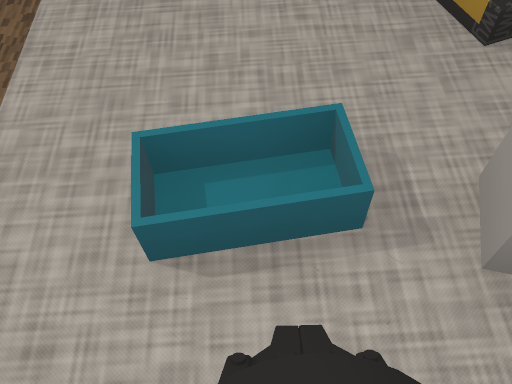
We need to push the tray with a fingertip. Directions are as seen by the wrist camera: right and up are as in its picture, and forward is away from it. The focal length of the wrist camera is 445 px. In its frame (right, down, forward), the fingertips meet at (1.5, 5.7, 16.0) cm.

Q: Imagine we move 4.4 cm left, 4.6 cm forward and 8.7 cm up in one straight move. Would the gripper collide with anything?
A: Yes
